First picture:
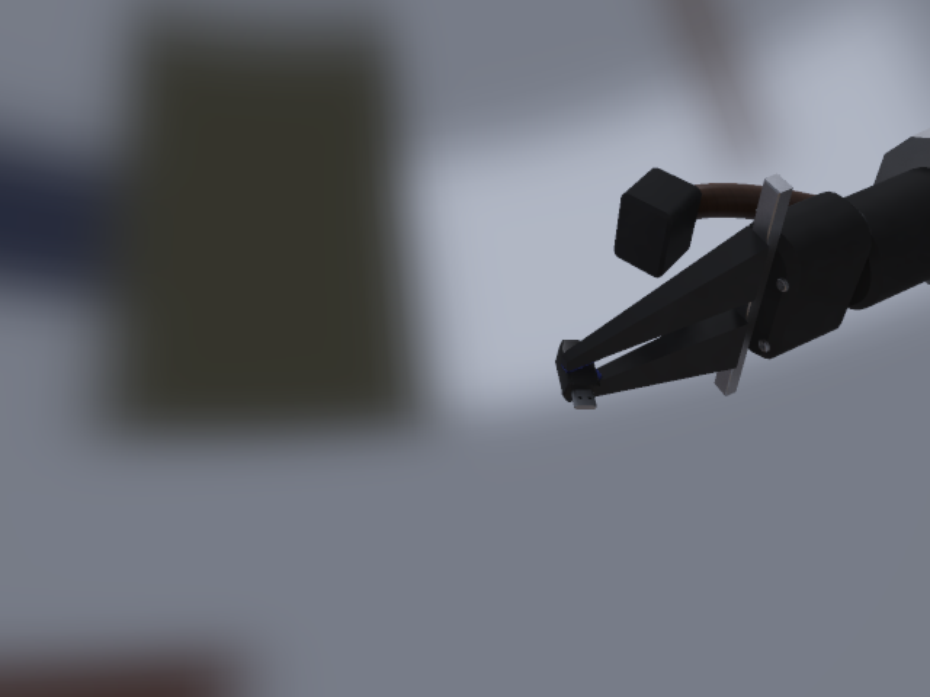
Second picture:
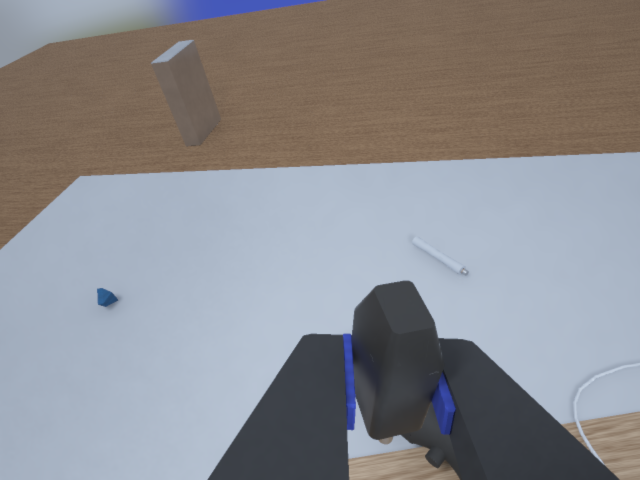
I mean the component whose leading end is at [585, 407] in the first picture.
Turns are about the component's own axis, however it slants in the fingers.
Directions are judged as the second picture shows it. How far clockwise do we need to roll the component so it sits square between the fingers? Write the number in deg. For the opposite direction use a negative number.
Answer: +16
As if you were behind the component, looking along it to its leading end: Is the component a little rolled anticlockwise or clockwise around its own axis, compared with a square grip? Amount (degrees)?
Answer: 16° anticlockwise
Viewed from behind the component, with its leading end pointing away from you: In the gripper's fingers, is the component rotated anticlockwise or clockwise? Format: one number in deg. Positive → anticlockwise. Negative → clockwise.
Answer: +16
